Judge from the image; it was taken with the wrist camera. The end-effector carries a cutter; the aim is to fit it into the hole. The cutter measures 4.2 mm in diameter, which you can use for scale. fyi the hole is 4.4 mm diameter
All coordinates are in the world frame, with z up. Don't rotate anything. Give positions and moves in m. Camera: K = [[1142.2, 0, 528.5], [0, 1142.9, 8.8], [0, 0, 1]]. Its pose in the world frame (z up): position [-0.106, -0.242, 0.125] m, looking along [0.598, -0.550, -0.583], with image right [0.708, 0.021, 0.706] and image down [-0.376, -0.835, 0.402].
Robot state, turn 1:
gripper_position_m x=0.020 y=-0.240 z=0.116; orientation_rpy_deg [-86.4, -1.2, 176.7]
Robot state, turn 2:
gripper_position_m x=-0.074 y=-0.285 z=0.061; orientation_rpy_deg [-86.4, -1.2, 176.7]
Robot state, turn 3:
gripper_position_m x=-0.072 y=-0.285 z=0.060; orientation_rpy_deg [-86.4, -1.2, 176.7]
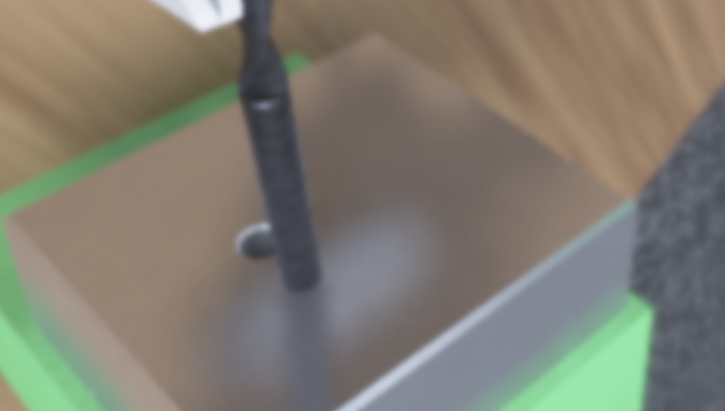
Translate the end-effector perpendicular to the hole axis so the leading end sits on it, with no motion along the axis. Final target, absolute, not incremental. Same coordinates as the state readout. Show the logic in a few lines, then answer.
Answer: Now at x=-0.072 y=-0.285 z=0.060
Move by x=0.000 y=0.000 z=-0.007
x: -0.072 + 0.000 = -0.072
y: -0.285 + 0.000 = -0.285
z: 0.060 - 0.007 = 0.053
=> x=-0.072 y=-0.285 z=0.053
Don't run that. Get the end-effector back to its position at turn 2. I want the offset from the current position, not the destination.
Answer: x=-0.002 y=0.000 z=0.001
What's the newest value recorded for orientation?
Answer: [-86.4, -1.2, 176.7]
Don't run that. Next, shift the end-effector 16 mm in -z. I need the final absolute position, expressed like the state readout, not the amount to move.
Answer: x=-0.072 y=-0.285 z=0.044
